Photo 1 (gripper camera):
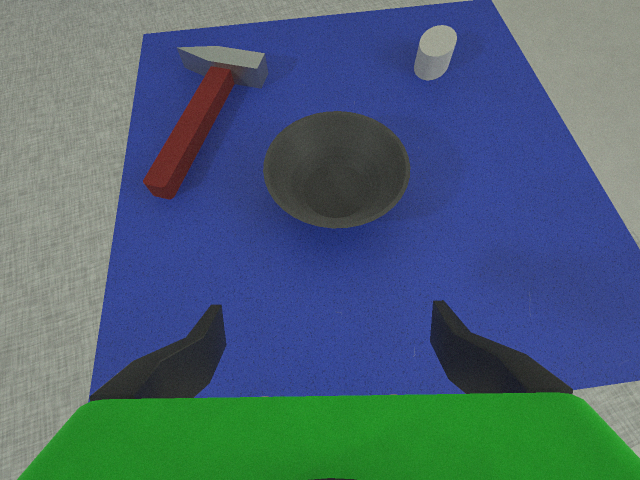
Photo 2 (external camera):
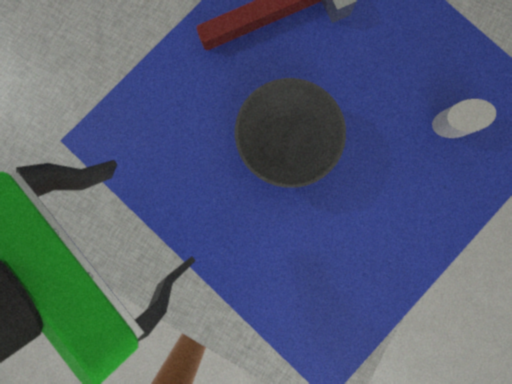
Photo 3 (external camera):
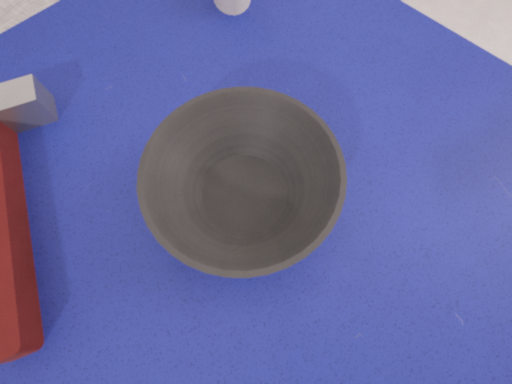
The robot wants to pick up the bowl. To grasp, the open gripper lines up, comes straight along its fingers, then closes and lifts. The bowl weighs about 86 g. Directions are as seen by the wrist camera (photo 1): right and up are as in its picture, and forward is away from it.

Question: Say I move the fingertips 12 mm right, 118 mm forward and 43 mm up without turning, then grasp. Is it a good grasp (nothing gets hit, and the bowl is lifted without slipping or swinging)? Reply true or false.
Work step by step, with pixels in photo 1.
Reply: Open fingertips: (279, 233) and (399, 231)
Their height above the table: 29 mm
Way in: clear.
The fingers overlap it by 10 mm from their tips.
They meet a corner or a slope.
That's too steep for friction to hold.
Answer: false
